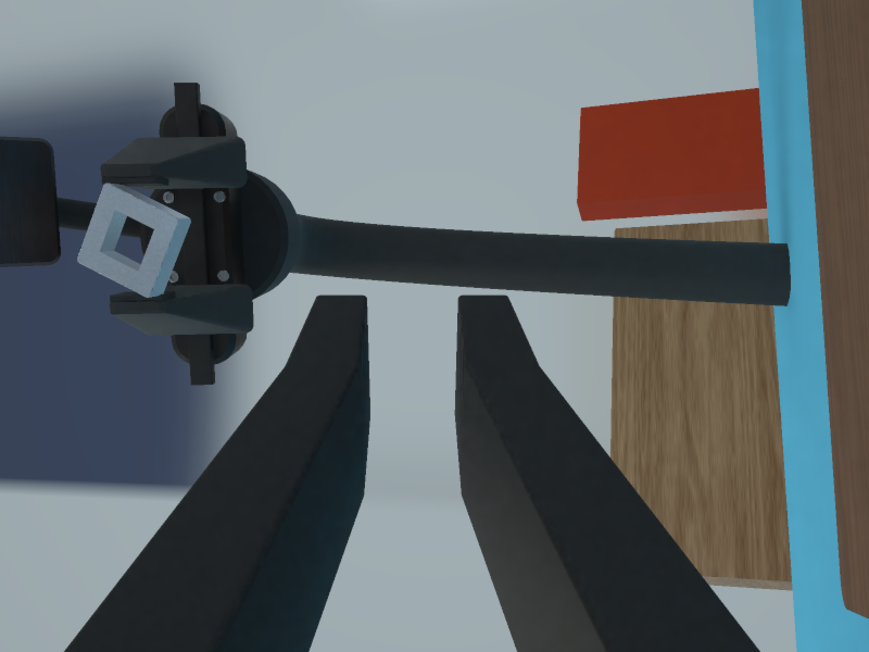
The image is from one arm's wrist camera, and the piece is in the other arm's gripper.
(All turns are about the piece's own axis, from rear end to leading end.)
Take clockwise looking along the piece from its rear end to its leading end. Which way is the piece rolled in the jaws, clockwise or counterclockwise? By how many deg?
26° counterclockwise

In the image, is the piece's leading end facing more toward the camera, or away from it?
Toward
